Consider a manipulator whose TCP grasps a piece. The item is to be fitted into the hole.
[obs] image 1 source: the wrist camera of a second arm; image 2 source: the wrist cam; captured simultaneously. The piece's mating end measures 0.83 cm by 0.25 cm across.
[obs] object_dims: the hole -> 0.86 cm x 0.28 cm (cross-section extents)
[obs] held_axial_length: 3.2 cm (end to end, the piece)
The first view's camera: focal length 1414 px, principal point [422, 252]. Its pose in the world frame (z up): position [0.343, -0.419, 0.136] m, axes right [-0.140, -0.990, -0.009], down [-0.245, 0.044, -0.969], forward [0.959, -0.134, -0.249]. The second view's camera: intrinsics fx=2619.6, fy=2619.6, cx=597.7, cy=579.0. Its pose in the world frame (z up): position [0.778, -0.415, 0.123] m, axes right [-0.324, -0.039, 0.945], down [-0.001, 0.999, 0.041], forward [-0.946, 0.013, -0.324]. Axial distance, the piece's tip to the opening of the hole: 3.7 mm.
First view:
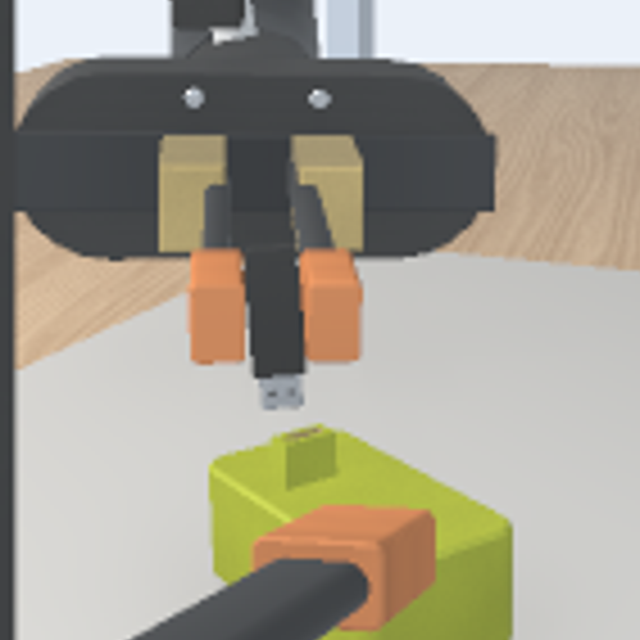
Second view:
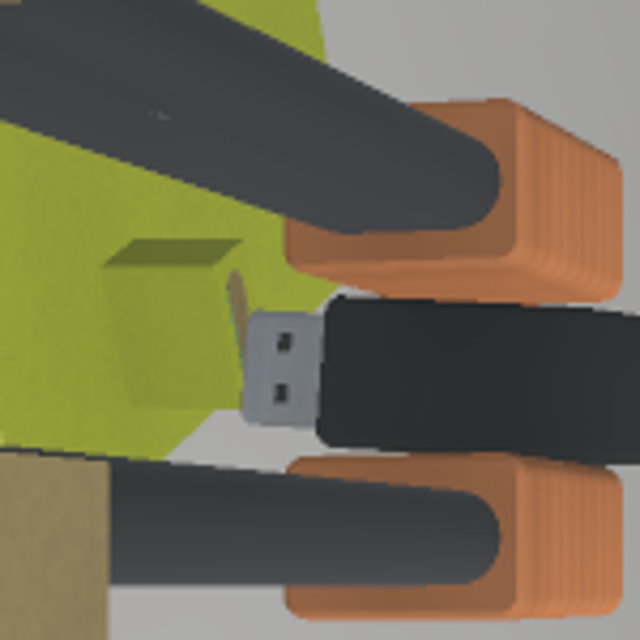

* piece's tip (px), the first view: [282, 406]
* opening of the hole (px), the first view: [303, 434]
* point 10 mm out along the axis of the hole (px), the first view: [301, 385]
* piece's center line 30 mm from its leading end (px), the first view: [270, 259]
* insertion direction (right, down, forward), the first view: [0.01, 0.97, 0.25]
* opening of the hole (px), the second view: [242, 324]
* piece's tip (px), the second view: [250, 367]
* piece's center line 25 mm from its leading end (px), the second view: [569, 386]
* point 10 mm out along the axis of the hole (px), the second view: [365, 325]
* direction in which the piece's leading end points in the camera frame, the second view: [-0.93, -0.08, 0.37]
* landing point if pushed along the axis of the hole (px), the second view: [204, 366]
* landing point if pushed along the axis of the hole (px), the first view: [283, 424]
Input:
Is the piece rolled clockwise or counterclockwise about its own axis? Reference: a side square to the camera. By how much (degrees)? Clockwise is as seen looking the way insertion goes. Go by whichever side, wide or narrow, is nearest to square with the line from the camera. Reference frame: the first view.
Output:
Hard to tell from this view: probably between 37 deg clockwise and 13 deg counterclockwise. A closer look or another angle would help.
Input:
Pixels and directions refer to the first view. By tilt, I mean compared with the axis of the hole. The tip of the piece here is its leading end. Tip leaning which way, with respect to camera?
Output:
Toward the camera.
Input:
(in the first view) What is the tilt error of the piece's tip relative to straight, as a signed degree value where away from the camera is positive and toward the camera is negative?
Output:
-3°
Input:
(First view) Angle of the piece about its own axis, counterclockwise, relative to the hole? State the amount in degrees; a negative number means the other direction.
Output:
-28
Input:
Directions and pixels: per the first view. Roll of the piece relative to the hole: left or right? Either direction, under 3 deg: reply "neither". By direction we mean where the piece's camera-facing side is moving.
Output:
left
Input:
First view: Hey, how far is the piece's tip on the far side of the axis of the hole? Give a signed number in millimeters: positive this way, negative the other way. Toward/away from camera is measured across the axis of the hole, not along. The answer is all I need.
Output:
5.7
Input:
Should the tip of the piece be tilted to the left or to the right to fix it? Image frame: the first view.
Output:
The tip should be tilted to the left.
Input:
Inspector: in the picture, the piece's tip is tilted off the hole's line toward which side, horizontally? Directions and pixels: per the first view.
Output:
Right
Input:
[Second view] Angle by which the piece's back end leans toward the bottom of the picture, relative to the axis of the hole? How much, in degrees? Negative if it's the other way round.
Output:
2
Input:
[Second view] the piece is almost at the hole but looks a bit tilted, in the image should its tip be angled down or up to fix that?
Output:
its tip should be angled down.
